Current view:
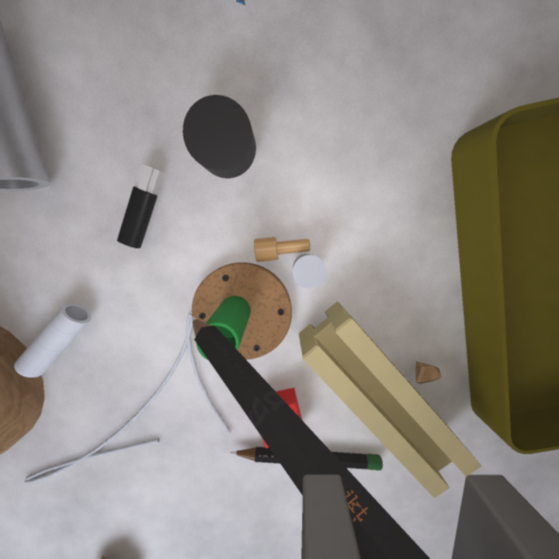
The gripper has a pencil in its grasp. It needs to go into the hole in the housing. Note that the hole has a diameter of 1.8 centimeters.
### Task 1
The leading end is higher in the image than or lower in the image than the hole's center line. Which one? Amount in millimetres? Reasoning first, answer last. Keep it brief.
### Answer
Leading end at (192, 318), hole at (217, 343)
Gap along the axis ≈ 8.7 mm
Pushed straight in, it lands at (198, 312)
Its miss has a component of 31.0 px up in the image
Scale that way ≈ 1.96 px/mm
Offset = 31.0 / 1.96 = 15.8 mm
=> higher, 15.8 mm
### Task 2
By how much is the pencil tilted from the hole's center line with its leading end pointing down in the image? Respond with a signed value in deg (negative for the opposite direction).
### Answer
-6
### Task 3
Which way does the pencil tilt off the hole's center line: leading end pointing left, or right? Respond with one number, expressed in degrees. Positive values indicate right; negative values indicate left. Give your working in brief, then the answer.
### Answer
Leading end at (192, 318)
50 mm back along its center line: (242, 380)
If it were straight, that would be at (131, 381)
The difference has a component of 99.4 px right
At about 3.58 px/mm, that's 99.4 / 3.58 = 27.8 mm
Its rear end leans asin(27.8 / 50) = 34° that way, so its leading end points left
=> -34
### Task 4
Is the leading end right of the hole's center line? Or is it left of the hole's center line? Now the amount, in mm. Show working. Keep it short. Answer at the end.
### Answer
Leading end at (192, 318), hole at (217, 343)
Gap along the axis ≈ 8.7 mm
Pushed straight in, it lands at (198, 312)
Its miss has a component of 17.5 px left
Scale that way ≈ 2.07 px/mm
Offset = 17.5 / 2.07 = 8.5 mm
=> left, 8.5 mm
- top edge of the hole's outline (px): (216, 325)
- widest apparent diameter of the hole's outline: 37 px
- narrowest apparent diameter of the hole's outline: 34 px
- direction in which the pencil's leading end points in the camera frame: [-0.56, -0.26, 0.79]
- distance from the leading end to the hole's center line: 17.9 mm
